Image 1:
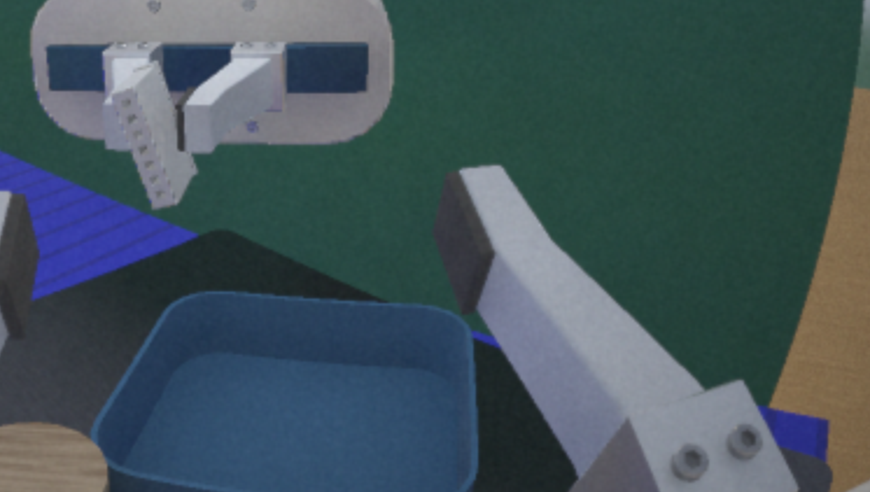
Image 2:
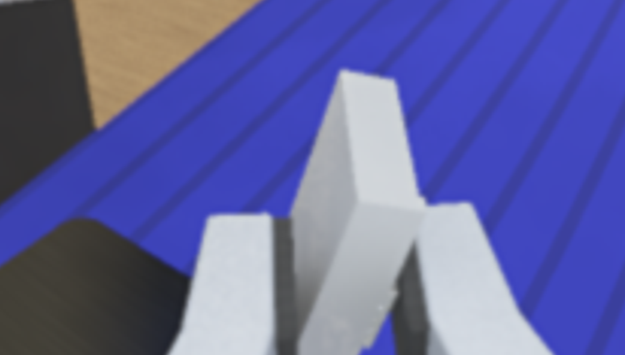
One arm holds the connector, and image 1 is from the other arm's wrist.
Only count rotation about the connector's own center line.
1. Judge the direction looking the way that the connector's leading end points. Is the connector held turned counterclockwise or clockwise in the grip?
Clockwise
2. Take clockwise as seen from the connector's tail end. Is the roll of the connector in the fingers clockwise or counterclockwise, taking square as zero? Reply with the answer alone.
Clockwise
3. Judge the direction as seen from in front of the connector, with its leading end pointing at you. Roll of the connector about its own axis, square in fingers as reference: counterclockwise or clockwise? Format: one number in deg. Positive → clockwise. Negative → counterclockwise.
-17
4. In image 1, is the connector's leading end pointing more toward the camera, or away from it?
Toward
